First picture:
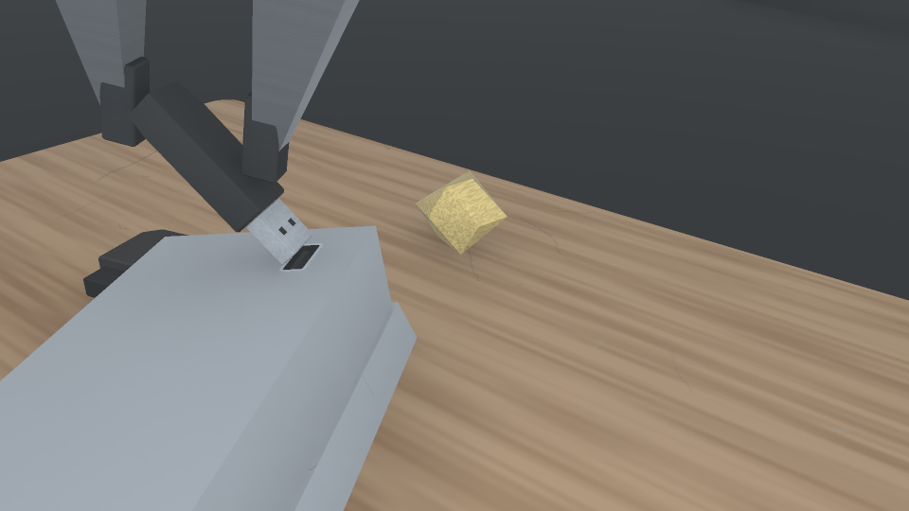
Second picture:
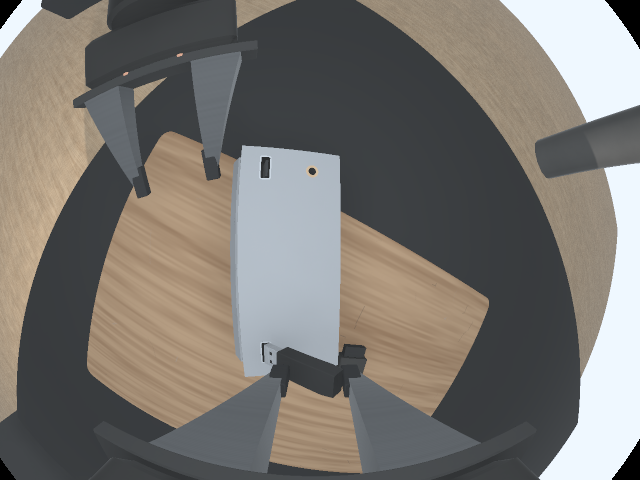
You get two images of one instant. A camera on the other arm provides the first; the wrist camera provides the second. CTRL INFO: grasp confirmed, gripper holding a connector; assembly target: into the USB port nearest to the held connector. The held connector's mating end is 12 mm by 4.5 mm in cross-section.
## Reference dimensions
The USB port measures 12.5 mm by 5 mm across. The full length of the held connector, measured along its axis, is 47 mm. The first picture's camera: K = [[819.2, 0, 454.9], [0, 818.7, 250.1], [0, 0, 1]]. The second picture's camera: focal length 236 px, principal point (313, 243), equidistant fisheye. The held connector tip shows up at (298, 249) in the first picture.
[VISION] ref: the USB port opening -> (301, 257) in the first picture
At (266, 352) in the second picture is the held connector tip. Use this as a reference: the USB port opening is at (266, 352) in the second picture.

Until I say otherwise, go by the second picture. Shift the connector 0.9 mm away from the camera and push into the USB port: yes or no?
No. Tilt the connector's back end 33 degrees left and 12 degrees toward the camera, pivoting on its tip. Then make that move, and push it straight in.
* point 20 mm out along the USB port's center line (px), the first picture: (282, 178)
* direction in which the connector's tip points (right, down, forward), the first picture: [0.66, 0.73, 0.18]
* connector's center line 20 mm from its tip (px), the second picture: (293, 365)
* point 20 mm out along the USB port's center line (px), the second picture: (272, 368)
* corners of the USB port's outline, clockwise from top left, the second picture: (261, 343), (270, 342), (271, 361), (262, 362)
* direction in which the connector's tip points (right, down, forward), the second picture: [-0.80, -0.05, 0.59]
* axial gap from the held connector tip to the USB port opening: 2.4 mm
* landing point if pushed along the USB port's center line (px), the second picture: (266, 351)
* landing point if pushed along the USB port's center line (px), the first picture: (300, 258)
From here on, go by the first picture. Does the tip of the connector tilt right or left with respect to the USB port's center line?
right
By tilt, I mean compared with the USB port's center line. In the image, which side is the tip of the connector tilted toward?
Right
